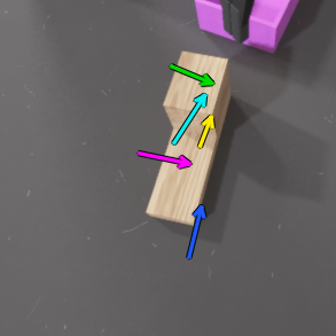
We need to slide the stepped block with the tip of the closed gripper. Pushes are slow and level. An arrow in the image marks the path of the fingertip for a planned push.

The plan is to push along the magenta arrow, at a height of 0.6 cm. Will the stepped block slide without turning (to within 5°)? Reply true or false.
false

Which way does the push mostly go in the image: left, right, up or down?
right
